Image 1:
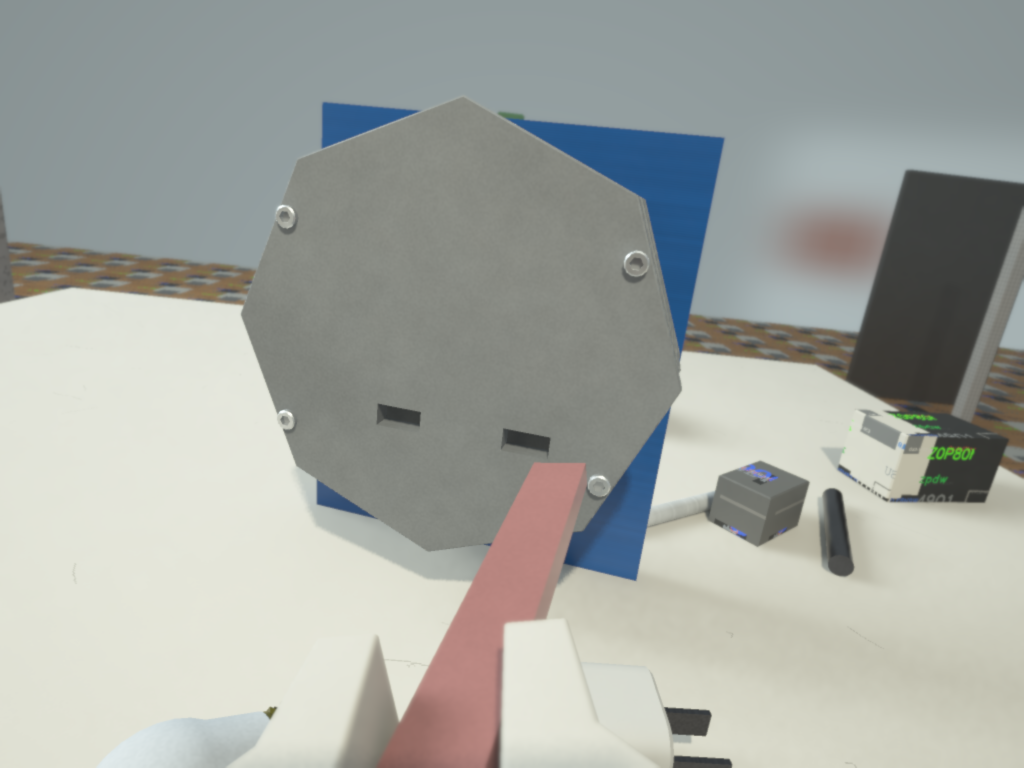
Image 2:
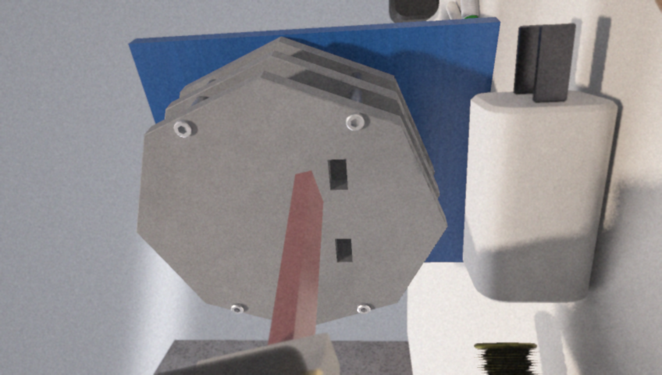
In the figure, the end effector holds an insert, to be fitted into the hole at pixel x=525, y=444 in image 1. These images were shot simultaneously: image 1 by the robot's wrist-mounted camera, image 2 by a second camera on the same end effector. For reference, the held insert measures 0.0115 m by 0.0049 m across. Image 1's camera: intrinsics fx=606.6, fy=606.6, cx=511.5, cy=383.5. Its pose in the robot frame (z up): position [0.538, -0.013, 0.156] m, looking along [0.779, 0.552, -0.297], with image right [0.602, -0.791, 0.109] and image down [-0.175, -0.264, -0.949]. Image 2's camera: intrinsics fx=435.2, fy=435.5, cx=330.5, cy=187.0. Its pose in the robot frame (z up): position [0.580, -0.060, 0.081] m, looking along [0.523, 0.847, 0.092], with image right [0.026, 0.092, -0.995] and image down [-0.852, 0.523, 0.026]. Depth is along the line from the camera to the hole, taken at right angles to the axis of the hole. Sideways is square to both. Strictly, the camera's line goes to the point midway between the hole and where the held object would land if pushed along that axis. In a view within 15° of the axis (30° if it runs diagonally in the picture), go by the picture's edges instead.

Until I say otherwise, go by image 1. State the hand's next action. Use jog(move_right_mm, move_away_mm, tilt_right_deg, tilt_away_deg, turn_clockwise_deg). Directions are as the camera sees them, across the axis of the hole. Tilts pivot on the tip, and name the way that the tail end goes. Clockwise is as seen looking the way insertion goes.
jog(-10.7, 10.1, -1, -2, 12)
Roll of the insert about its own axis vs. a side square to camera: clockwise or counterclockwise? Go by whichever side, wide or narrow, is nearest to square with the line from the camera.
Counterclockwise
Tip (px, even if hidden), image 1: (560, 472)
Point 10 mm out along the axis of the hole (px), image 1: (516, 458)
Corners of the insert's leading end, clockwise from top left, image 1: (536, 463), (584, 464), (585, 481), (538, 480)
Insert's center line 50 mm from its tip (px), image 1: (499, 621)
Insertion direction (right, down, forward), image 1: [0.25, -0.26, 0.93]
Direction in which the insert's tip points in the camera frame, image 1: [0.25, -0.30, 0.92]
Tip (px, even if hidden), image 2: (309, 187)
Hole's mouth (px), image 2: (338, 175)
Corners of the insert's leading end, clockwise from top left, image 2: (297, 174), (310, 171), (321, 200), (308, 202)
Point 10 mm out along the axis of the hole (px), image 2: (336, 191)
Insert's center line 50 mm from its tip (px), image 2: (293, 334)
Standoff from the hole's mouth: 26.1 mm
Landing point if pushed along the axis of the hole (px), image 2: (317, 142)
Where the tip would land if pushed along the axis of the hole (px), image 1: (577, 432)
